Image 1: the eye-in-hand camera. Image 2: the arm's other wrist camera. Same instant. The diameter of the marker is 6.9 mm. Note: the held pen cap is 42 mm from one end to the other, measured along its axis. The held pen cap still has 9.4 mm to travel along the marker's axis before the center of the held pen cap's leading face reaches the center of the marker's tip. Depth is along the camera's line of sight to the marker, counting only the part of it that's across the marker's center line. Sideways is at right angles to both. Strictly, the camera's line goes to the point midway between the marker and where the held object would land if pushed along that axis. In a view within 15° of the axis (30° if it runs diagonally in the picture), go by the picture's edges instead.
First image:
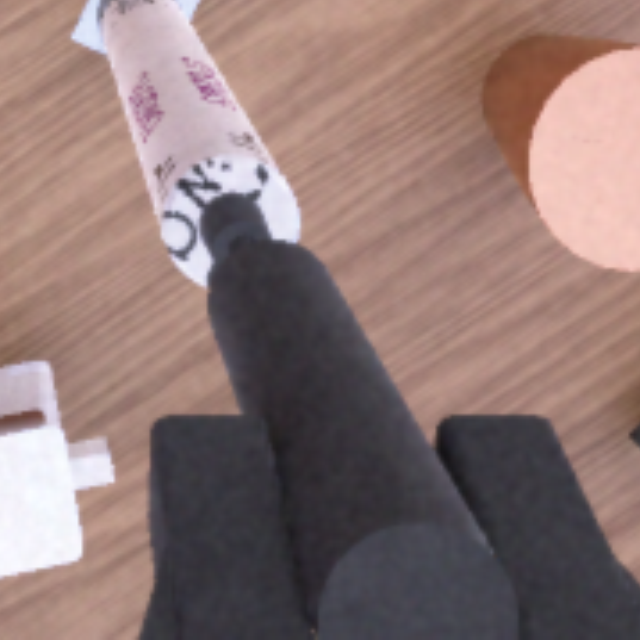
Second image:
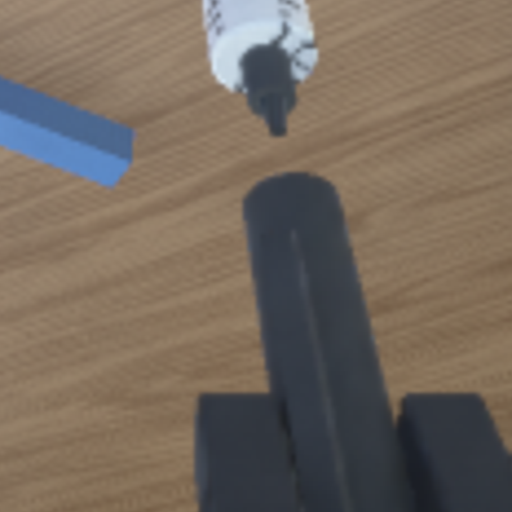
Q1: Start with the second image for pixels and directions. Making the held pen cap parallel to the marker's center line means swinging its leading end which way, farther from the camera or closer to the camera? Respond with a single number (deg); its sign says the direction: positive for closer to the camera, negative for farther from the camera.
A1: 0
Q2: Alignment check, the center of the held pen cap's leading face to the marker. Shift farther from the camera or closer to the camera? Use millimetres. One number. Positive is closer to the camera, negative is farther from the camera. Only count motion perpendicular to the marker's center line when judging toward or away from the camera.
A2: 1.2
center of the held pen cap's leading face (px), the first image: (271, 302)
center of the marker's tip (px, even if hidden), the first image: (253, 272)
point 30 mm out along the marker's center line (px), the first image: (327, 439)
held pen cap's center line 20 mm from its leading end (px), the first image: (324, 419)
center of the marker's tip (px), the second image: (278, 131)
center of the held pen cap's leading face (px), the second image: (290, 201)
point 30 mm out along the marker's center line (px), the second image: (324, 367)
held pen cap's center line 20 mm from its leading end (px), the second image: (322, 368)
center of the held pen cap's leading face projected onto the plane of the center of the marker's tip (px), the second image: (277, 138)
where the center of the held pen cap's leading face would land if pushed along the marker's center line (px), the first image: (252, 259)
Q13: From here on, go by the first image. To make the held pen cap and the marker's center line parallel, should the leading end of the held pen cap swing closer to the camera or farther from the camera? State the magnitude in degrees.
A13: 0°
